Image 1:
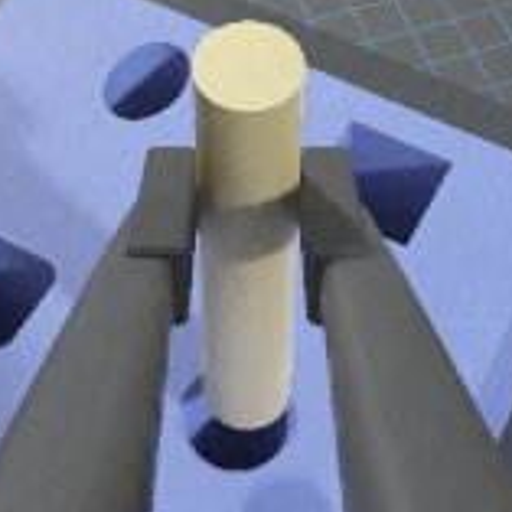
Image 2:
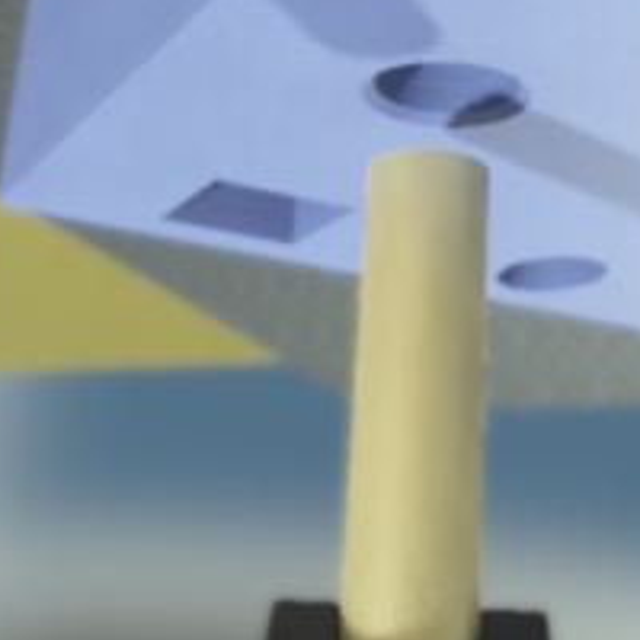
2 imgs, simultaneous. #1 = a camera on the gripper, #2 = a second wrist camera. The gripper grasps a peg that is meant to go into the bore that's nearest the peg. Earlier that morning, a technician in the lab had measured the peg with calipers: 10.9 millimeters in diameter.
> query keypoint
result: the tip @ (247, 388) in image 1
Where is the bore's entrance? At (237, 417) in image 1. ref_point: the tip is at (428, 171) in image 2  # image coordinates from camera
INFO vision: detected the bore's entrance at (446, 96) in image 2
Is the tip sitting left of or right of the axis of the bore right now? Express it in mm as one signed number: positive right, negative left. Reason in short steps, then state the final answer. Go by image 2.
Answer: Tip at (428, 171), bore at (446, 96)
Gap along the axis ≈ 7.2 mm
Pushed straight in, it lands at (431, 96)
Its miss has a component of 14.2 px left
Scale that way ≈ 10.98 px/mm
Offset = 14.2 / 10.98 = 1.3 mm
Answer: -1.3
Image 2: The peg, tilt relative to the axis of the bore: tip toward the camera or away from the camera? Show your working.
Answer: Tip at (428, 171)
30 mm back along its center line: (413, 519)
If it were straight, that would be at (414, 522)
The difference has a component of 1.9 px toward the camera
At about 1.67 px/mm, that's 1.9 / 1.67 = 1.1 mm
Its back end leans asin(1.1 / 30) = 2° that way, so its tip points away from the camera
Answer: Away
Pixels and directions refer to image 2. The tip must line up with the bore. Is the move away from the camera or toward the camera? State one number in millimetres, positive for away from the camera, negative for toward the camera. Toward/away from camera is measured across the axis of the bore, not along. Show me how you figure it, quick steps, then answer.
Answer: Image 2: tip at (428, 171), bore at (446, 96)
Image 1: tip at (247, 388), bore at (237, 417)
Let g be the gap along the axis, d the offset away from image 2's camera, and s the offset to the right in image 2
s ≈ -1.3 mm
In image 2 it looks 6.7 mm out along the axis: 0.92 g + 0.38 d = 6.7
In image 1 it looks 3.5 mm out along the axis: 0.47 g + 0.88 d + 0.01 s = 3.5
Solving: g = 7.2 mm, d = 0.1 mm
Answer: -0.1
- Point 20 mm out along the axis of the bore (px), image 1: (236, 335)
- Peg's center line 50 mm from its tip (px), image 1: (247, 158)
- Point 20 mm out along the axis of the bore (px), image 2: (438, 312)
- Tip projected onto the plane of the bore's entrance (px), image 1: (247, 416)
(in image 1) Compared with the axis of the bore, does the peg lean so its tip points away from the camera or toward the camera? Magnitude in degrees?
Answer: Away, 2 degrees
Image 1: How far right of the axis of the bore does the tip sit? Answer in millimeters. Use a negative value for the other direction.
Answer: 1.3
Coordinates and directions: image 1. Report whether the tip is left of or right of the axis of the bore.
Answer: Right
